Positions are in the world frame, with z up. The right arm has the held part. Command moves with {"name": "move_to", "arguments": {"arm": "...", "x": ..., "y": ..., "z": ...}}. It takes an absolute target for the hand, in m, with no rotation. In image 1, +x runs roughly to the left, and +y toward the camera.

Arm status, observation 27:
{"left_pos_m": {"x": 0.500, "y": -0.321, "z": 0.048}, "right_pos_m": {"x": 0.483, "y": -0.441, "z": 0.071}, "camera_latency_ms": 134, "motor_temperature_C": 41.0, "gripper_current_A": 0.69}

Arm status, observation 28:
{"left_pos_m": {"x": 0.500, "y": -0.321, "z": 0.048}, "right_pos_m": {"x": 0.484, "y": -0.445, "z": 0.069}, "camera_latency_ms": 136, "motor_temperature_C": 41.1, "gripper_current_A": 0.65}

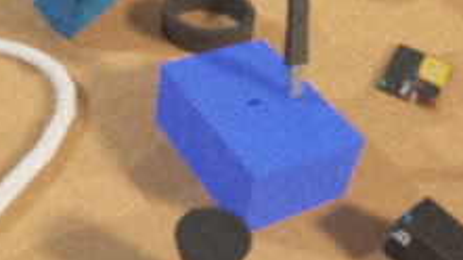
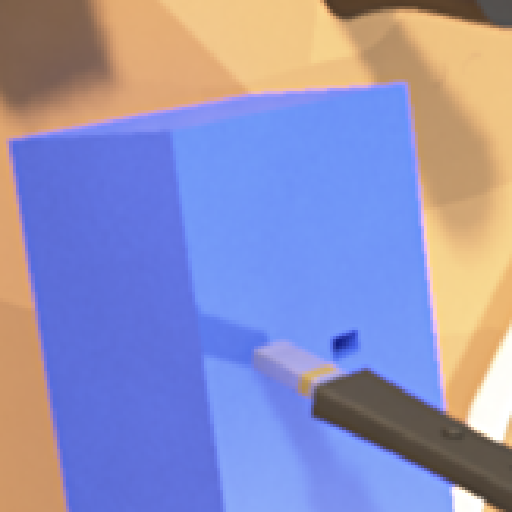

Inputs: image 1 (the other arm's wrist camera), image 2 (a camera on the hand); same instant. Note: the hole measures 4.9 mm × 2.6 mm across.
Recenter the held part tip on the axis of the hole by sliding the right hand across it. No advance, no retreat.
{"name": "move_to", "arguments": {"arm": "right", "x": 0.496, "y": -0.440, "z": 0.069}}
